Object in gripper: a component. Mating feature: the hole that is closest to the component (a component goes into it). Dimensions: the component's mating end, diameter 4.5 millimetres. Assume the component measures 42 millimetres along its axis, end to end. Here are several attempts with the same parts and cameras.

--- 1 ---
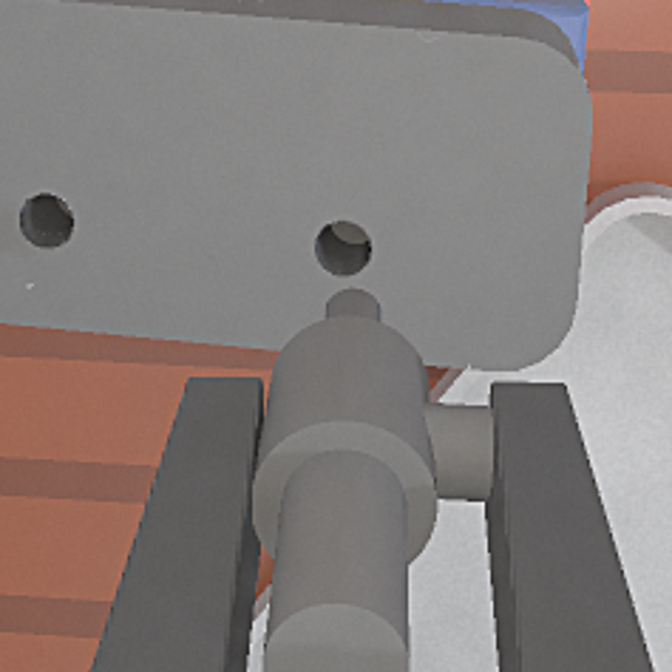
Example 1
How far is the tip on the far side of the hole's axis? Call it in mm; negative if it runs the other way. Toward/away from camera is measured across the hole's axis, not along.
-1

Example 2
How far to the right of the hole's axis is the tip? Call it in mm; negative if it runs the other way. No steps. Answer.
3

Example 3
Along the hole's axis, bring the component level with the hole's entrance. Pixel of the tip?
(375, 246)

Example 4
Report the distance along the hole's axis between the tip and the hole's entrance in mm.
21 mm

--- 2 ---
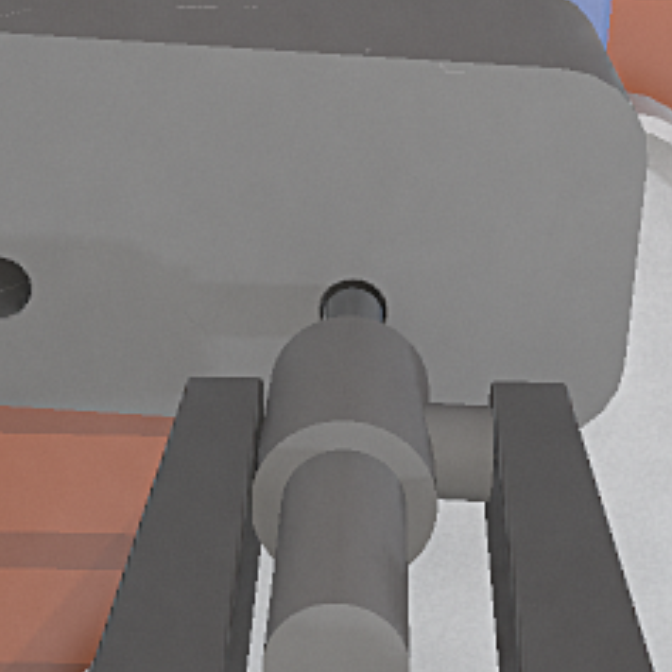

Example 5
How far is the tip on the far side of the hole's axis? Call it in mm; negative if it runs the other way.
0

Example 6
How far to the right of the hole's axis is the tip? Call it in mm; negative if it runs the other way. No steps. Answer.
0

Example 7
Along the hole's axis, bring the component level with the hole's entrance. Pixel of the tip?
(353, 312)

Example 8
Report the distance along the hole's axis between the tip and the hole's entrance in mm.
0 mm

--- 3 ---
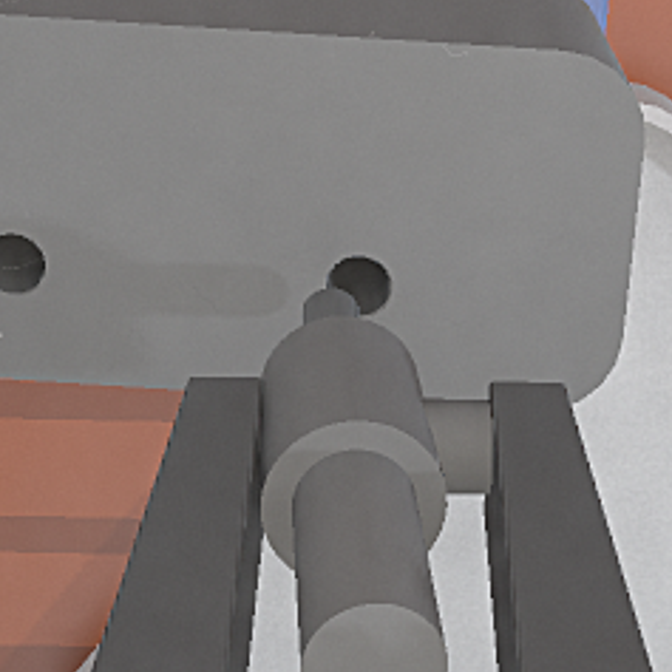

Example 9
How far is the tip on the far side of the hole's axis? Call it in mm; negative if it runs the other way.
1

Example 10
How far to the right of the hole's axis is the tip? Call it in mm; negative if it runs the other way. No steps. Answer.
-2

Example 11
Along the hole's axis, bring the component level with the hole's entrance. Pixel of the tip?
(331, 292)

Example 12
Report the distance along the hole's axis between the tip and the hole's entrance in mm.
4 mm

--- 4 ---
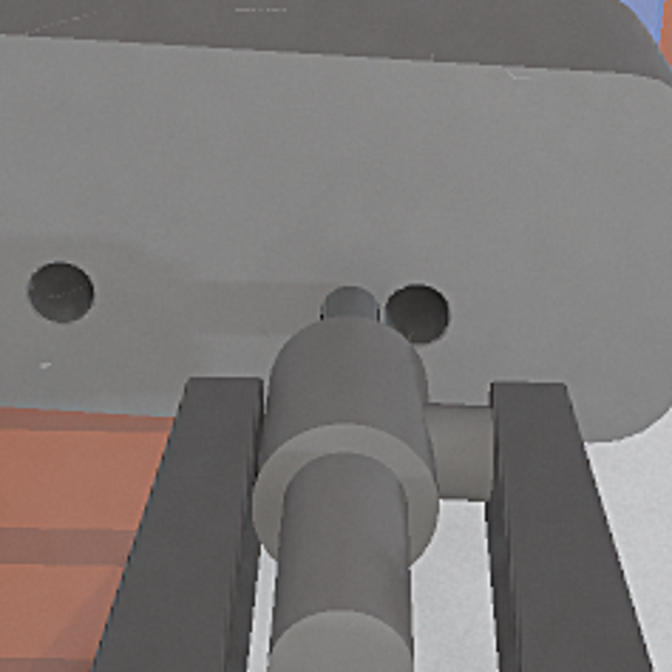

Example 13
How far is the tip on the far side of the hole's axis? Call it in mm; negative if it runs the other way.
-1

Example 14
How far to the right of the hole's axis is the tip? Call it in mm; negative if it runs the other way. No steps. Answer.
-5

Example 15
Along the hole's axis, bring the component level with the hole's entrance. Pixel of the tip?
(350, 310)

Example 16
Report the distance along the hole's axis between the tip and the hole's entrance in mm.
0 mm

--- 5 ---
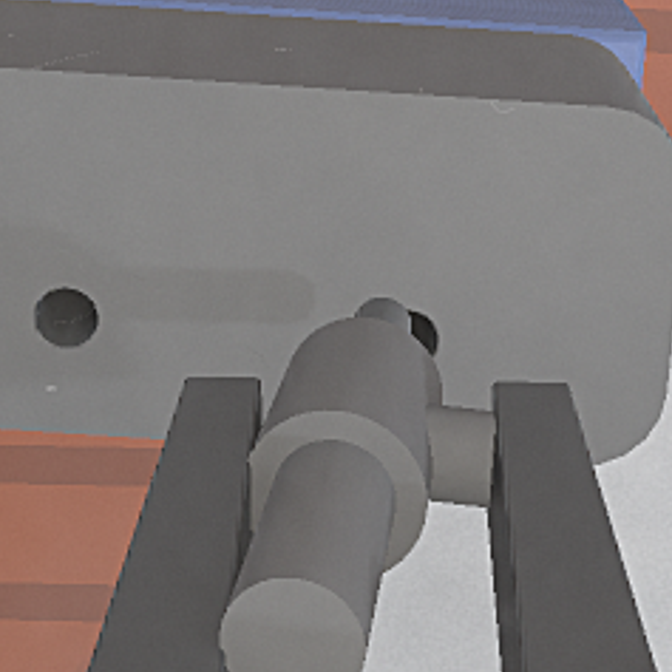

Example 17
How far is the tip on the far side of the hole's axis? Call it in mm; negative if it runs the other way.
-4

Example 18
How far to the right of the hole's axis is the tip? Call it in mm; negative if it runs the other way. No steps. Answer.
-2

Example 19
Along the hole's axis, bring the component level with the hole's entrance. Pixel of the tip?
(383, 300)

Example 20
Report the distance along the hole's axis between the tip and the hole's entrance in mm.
5 mm

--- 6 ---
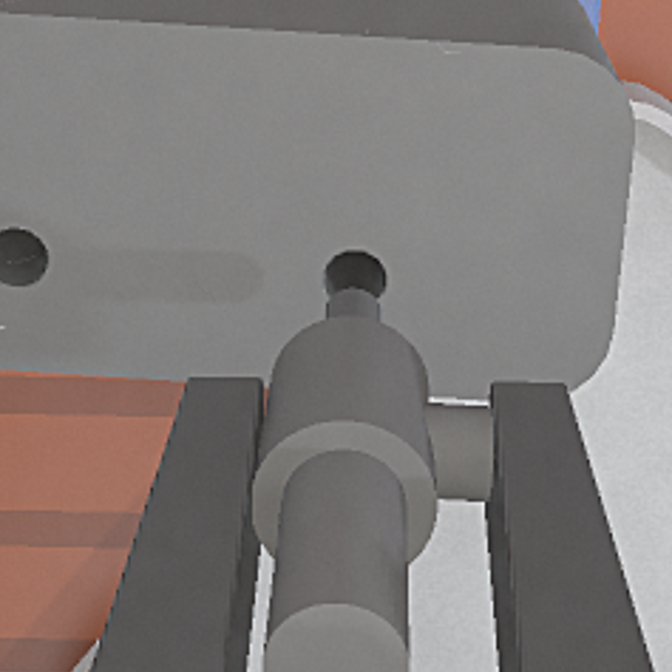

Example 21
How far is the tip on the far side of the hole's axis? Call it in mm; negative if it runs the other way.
0

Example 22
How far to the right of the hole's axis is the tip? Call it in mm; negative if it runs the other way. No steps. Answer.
0

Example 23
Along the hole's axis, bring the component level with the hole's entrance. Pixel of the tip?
(354, 280)

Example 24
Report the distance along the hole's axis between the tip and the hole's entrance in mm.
6 mm

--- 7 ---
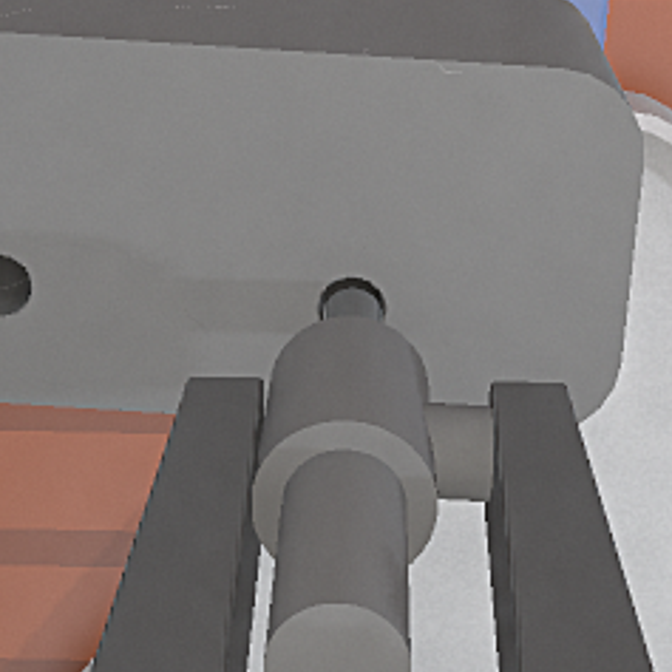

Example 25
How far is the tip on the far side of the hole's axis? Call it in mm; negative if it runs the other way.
0

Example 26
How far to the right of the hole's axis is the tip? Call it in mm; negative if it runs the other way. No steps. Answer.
0

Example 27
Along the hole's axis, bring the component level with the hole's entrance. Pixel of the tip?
(352, 308)

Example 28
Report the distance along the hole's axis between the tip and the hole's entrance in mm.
1 mm

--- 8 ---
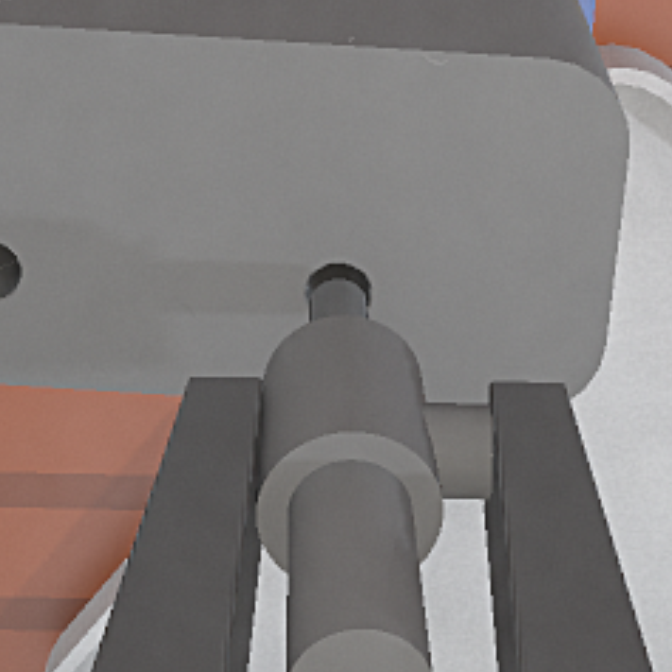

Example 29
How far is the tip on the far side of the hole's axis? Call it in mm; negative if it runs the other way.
0

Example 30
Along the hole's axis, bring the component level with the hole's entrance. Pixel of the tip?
(338, 290)

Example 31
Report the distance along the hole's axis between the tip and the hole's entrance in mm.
2 mm
